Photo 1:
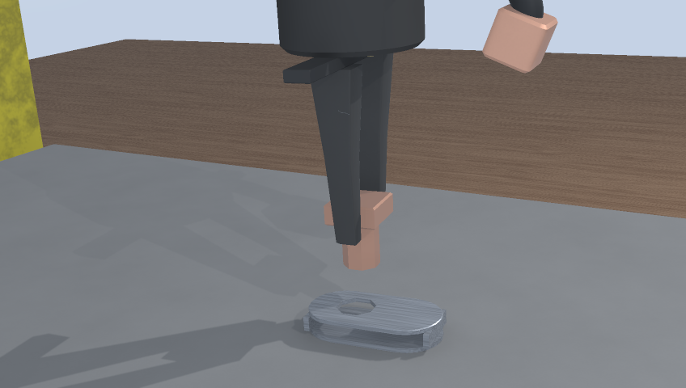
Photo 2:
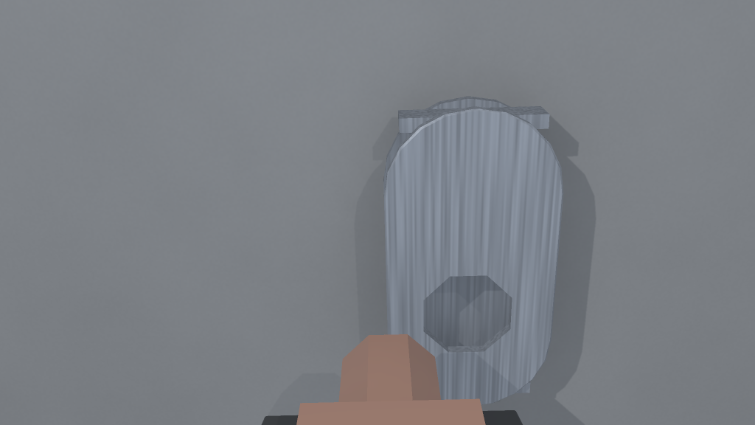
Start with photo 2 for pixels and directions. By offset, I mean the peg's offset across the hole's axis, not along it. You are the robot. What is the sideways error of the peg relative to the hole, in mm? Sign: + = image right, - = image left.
-18 mm
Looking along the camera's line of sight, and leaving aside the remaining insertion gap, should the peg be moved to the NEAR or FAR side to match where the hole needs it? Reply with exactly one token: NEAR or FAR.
NEAR
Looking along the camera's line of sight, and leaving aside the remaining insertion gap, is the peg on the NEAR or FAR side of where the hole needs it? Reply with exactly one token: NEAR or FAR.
FAR
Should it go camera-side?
Yes.
